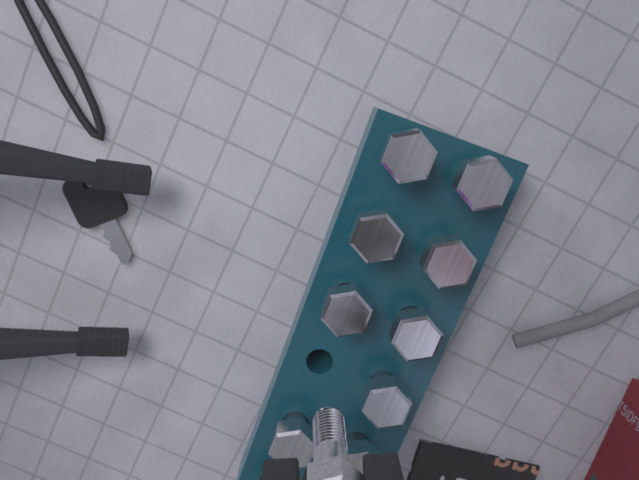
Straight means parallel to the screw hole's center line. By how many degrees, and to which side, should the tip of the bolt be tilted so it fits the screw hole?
2.0° to the right
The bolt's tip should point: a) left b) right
b
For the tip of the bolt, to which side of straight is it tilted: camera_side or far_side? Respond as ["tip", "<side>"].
["tip", "far_side"]
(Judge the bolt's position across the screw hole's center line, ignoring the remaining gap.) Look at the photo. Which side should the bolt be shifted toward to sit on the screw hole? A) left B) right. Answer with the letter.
A
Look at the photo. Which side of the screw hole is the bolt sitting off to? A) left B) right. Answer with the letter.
B
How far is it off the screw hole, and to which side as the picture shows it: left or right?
3.7 mm to the right
